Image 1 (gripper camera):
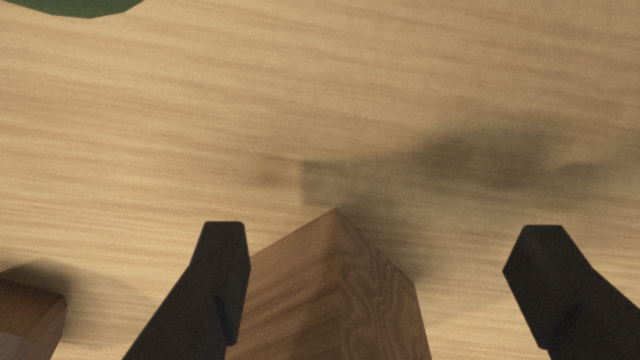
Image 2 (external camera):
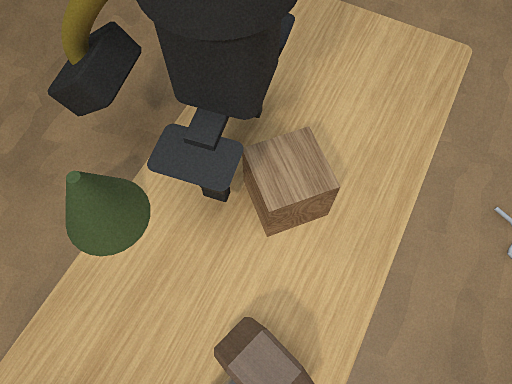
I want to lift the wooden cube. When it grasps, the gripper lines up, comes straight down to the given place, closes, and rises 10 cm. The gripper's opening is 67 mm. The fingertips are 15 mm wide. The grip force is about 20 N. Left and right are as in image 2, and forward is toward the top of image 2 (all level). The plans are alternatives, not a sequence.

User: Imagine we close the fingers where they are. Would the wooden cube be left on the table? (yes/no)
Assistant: yes

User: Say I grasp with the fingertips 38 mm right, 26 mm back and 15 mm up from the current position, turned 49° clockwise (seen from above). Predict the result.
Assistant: It's held firmly, and lifts cleanly.

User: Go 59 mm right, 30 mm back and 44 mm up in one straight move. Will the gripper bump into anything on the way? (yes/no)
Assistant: yes

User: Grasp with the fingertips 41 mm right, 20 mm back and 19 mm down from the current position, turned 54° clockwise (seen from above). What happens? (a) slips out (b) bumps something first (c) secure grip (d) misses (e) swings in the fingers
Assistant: c

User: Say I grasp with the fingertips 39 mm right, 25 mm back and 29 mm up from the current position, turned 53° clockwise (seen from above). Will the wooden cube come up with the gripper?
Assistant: No.
